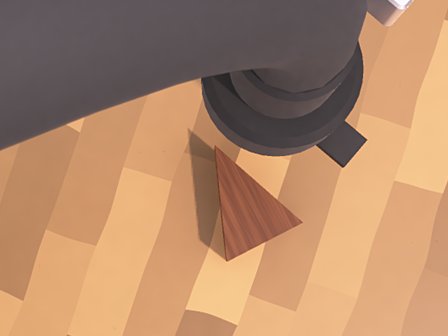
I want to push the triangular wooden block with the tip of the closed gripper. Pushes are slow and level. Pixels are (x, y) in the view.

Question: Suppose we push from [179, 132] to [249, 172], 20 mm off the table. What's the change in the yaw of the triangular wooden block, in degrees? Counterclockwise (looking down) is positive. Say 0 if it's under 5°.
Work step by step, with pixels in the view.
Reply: In the view, it goes mostly right.
The center of mass is at [247, 210].
The push's line passes above the center of mass.
Pushing right, above the center of mass, turns it clockwise.
Answer: -32
